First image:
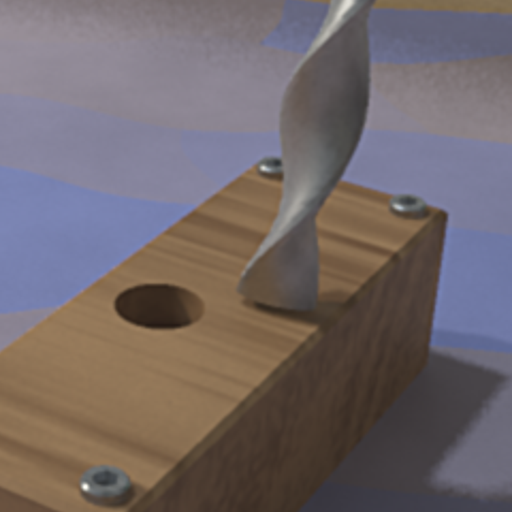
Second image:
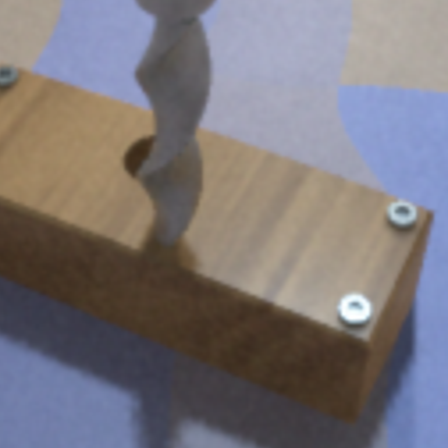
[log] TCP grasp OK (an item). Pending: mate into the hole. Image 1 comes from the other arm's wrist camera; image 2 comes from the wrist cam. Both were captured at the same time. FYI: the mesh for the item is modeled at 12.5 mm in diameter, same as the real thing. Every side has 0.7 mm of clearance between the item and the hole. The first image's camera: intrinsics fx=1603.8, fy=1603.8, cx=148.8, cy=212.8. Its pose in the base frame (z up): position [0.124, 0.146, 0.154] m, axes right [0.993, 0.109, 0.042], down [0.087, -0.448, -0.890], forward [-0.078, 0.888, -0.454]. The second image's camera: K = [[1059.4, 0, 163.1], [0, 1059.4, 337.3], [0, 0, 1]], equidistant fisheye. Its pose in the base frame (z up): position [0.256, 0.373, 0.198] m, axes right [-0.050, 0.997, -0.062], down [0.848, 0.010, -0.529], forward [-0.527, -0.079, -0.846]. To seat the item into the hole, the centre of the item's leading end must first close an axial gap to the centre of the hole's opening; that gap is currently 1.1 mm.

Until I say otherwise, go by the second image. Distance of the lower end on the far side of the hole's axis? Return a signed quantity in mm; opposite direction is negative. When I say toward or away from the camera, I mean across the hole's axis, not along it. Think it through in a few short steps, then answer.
The second image: lower end at (168, 220), hole at (155, 159)
The first image: lower end at (275, 298), hole at (159, 306)
Let g be the gap along the axis, d the offset away from the second image's camera, and s the offset to the right in the second image
s ≈ 1.4 mm
In the second image it looks -12.4 mm out along the axis: 0.67 g + 0.74 d = -12.4
In the first image it looks 17.5 mm across the axis (right is positive): -1.0 d - 0.05 s = 17.5
Solving: g = 0.9 mm, d = -17.6 mm
Answer: -17.6
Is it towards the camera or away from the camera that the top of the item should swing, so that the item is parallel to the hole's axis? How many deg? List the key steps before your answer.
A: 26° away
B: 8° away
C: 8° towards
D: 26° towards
If it were straight, the item would be seen about 38° from end-on
It's seen about 30° from end-on
Its top leans 38 - 30 = 8° towards the camera, so its lower end points away from the camera
Answer: B
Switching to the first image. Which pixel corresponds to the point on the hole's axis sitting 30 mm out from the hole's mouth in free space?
(169, 123)
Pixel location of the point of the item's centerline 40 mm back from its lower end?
(339, 50)
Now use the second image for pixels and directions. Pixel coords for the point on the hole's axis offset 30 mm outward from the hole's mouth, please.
(145, 54)
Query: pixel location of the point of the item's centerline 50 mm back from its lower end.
(172, 64)
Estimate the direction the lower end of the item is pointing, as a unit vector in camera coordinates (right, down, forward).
[-0.01, 0.40, 0.92]
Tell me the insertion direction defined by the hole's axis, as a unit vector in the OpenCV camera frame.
[0.06, 0.53, 0.85]
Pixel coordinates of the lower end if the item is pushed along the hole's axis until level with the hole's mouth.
(168, 223)
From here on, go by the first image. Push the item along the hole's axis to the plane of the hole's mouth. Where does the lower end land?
(275, 304)
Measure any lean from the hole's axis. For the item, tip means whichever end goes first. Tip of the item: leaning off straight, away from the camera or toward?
Toward
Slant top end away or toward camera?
toward
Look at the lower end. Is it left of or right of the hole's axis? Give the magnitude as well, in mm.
Right, 17.4 mm
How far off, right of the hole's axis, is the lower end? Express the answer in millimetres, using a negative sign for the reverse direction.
+17.4
